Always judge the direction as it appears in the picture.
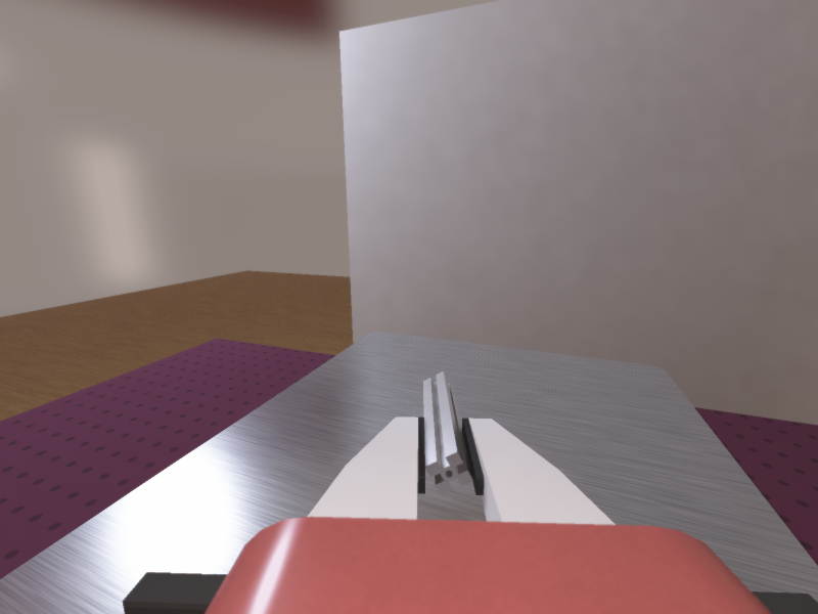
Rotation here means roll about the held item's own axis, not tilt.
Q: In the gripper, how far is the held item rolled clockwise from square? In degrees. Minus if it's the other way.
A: -28
